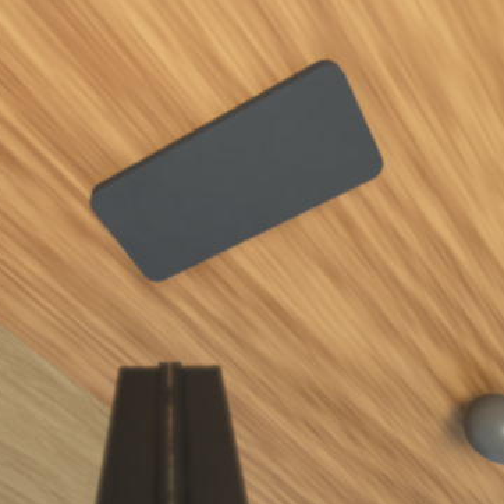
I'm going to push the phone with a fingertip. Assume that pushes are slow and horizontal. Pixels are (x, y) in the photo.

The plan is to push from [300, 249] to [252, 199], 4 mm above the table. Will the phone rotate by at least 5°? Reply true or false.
false
